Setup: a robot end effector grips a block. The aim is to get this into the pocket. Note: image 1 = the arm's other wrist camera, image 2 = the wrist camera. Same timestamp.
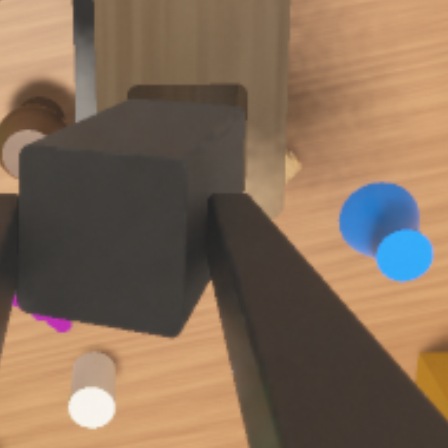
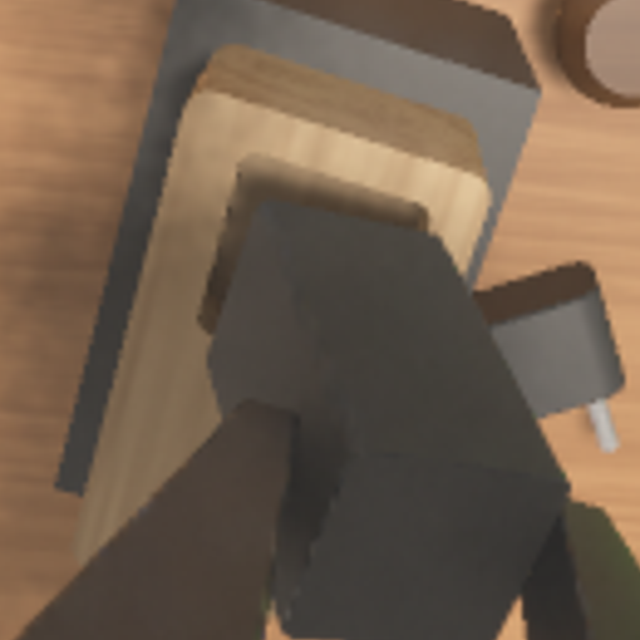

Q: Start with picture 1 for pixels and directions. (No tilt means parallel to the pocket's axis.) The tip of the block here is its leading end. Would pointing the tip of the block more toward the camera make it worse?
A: No
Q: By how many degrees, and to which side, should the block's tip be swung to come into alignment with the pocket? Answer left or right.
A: 15.2 degrees, left
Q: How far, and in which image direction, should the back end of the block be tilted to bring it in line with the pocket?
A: 15.2° to the right
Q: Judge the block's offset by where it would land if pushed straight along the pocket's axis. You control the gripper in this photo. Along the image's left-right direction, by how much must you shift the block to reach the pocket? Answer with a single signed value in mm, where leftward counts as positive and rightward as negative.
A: -2.0 mm
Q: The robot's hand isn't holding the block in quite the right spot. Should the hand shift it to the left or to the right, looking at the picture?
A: It should shift it to the right.
